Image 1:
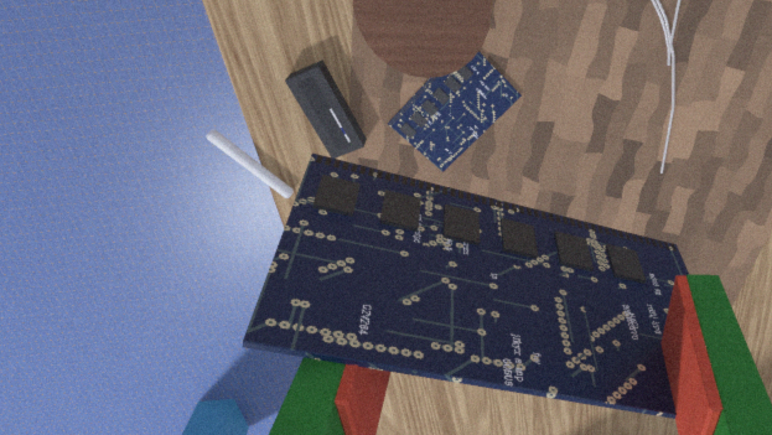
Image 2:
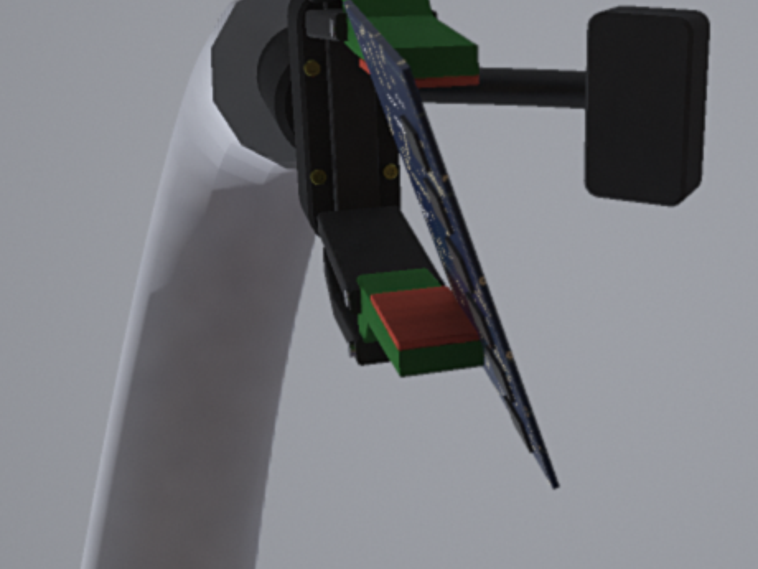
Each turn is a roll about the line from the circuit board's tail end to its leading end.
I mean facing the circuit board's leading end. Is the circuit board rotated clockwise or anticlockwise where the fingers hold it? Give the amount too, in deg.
anticlockwise, 19°
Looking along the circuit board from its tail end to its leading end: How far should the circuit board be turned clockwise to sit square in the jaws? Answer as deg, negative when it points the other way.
-19
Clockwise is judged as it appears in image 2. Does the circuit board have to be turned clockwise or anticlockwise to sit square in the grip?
clockwise
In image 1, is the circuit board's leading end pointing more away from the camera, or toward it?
away
